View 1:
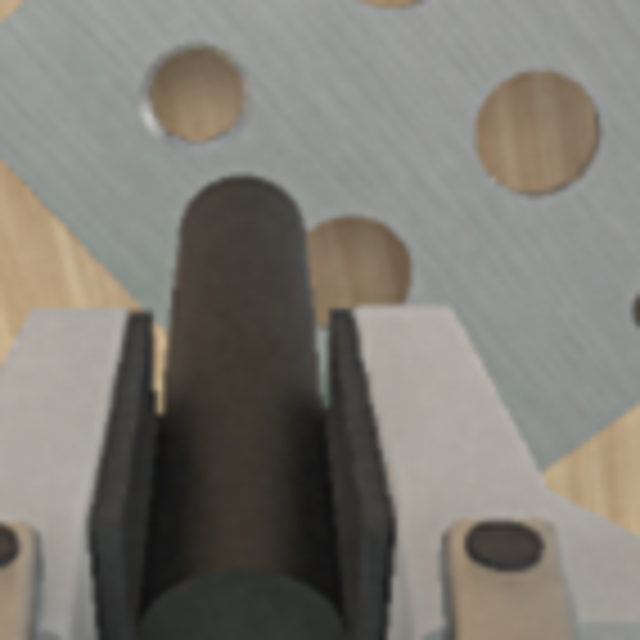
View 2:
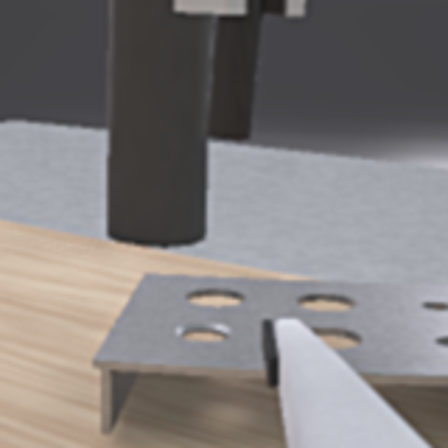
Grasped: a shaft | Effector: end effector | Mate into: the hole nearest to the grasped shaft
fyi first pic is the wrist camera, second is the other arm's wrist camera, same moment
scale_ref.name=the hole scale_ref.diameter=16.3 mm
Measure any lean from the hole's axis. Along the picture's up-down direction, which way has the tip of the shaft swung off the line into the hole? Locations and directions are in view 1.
Upward

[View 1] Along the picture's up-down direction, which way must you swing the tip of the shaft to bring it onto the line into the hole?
Downward

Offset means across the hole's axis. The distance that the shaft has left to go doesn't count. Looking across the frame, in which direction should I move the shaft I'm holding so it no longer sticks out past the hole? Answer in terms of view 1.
To the left.

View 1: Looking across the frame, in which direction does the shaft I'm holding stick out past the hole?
To the right.
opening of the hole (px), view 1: (196, 98)
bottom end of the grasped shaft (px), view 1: (242, 234)
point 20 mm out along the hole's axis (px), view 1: (192, 127)
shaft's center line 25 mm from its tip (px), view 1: (242, 338)
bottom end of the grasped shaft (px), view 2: (228, 135)
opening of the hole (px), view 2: (204, 331)
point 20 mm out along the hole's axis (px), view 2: (205, 274)
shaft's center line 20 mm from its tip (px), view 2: (234, 75)
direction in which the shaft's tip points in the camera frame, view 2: [-0.09, 0.96, 0.25]
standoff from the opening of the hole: 6.6 cm
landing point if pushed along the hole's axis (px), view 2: (223, 328)
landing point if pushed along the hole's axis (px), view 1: (240, 107)
